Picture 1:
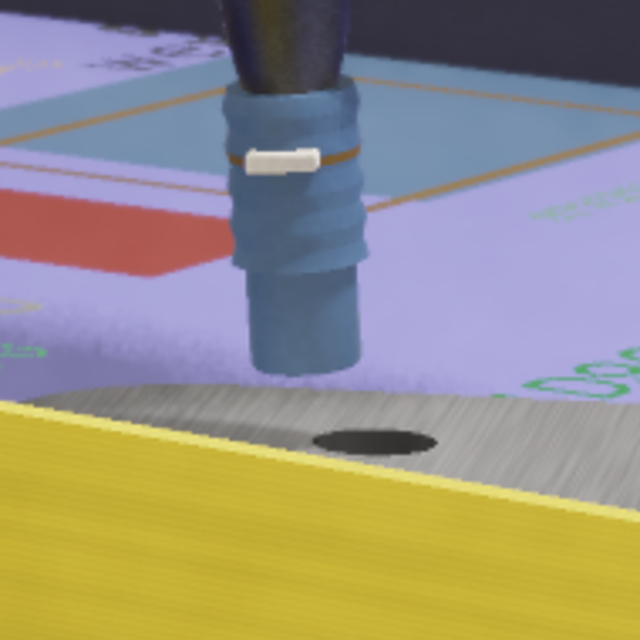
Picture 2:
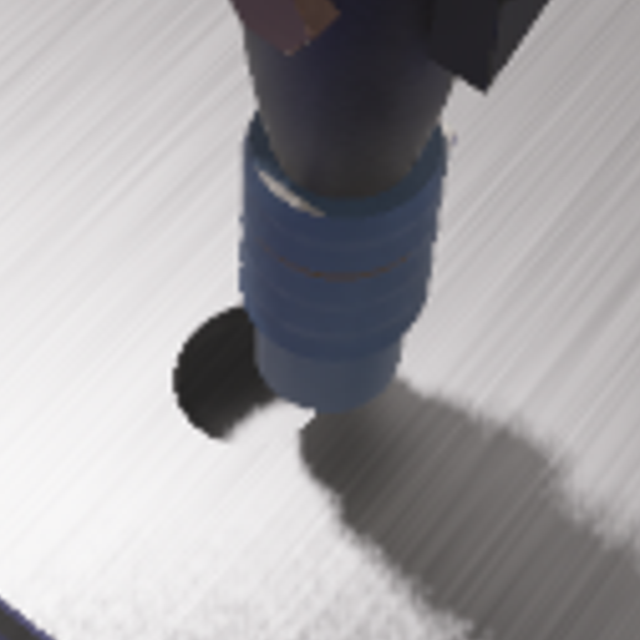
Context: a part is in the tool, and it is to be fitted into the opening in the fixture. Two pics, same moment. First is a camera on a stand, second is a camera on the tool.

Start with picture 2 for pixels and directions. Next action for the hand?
Swing the part's rear end 5 degrees left, pivoting on its tip. Move the part 4.4 mm left and 2.7 mm away from the camera. Then slide it straight in.
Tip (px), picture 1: (306, 363)
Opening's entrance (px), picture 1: (374, 442)
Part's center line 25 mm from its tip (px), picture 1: (287, 36)
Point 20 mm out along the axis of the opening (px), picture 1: (381, 180)
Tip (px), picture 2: (329, 349)
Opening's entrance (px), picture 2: (253, 372)
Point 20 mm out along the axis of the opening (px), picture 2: (223, 188)
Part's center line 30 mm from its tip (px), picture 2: (355, 31)
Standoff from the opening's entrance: 6.1 mm
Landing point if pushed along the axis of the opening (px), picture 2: (334, 400)
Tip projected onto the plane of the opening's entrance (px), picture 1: (305, 443)
